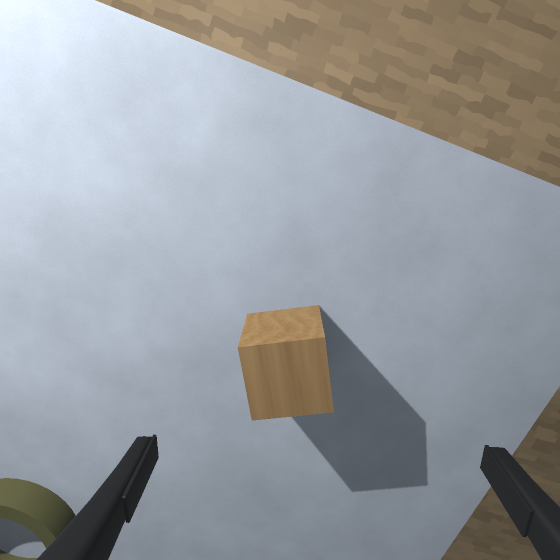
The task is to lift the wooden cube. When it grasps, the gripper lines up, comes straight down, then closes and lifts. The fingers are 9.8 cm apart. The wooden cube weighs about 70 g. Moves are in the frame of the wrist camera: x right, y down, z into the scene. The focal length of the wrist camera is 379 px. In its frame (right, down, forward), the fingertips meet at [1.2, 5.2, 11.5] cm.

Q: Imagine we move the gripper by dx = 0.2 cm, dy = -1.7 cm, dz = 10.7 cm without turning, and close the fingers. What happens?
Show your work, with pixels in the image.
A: Open fingertips: [219, 337] and [387, 342]
Their height above the table: 3.8 cm
Way in: clear.
The fingers overlap it by 1.1 cm from their tips.
Width at the pads: 4.8 cm
Once gripped, the pads press on it head-on.
Weight: about 70 g
Center of mass: [287, 359], 2.2 cm horizontally from the middle of where it's gripped
The pads can hold that.
Answer: It's held firmly, and lifts cleanly.

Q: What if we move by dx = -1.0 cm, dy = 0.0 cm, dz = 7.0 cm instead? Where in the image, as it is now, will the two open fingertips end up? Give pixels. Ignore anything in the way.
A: [184, 383] and [385, 389]

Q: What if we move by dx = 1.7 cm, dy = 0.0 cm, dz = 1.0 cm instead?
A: [218, 432] and [517, 441]

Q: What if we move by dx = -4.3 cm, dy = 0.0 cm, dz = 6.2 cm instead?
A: [109, 388] and [318, 393]

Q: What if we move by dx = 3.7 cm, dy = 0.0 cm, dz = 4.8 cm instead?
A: [278, 397] and [508, 403]

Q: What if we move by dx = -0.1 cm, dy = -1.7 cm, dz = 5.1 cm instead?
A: [193, 356] and [417, 362]

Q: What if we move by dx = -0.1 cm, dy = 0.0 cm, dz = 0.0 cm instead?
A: [154, 445] and [478, 456]
